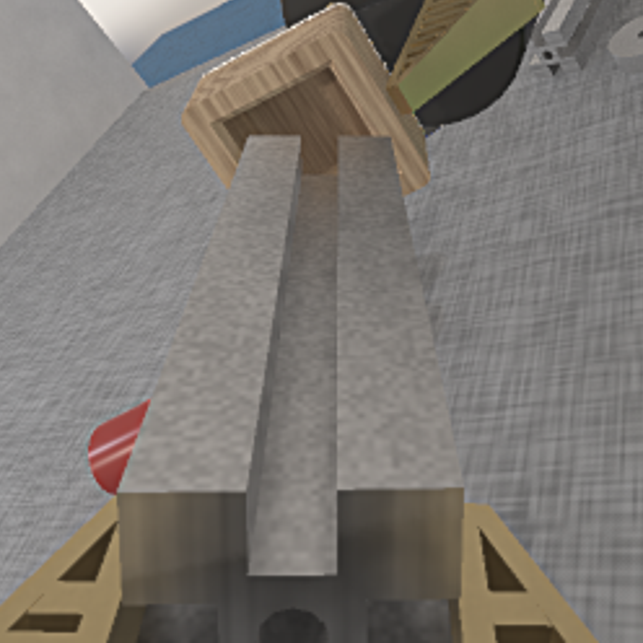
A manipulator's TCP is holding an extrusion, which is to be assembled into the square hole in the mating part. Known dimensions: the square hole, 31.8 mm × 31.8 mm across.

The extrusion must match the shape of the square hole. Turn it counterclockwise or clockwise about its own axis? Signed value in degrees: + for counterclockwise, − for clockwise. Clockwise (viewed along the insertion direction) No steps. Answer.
+30

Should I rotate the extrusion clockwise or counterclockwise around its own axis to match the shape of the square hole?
counterclockwise

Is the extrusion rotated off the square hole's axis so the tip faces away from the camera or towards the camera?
away

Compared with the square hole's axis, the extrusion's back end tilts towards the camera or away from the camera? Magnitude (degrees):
towards, 10°

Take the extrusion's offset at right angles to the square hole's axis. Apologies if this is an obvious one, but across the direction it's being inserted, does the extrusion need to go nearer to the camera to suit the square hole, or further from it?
further

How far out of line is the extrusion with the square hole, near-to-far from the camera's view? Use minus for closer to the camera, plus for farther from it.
-4.2 mm

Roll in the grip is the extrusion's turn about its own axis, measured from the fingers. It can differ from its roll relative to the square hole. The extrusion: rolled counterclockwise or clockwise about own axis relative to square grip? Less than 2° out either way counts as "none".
none

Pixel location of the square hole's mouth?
[306, 148]

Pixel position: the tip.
[319, 204]

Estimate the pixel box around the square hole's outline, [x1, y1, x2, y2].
[220, 69, 392, 222]

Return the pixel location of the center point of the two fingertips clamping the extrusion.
[301, 530]

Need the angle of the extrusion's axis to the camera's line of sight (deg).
23°

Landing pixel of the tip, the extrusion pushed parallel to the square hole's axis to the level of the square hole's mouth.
[328, 136]

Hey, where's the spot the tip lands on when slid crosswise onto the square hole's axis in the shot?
[295, 217]

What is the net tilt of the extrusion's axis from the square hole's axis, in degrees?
10°
